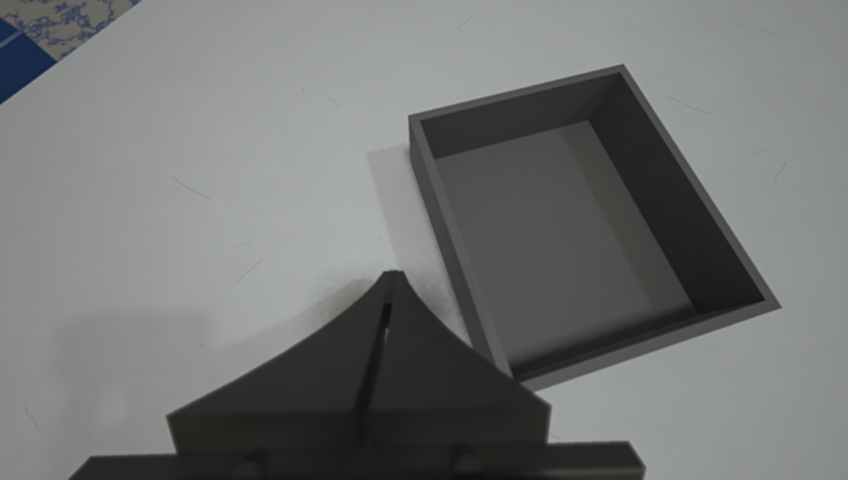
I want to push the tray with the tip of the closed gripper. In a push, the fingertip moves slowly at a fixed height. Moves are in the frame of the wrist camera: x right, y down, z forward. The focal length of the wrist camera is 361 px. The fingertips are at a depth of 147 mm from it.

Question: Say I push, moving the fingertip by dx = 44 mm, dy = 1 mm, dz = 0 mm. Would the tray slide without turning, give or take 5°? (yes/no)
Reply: no

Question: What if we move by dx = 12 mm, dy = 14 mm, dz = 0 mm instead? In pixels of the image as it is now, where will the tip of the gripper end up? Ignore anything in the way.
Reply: (422, 315)

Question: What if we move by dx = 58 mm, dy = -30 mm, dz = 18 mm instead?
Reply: (524, 209)

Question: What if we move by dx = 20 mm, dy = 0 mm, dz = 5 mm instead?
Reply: (441, 279)
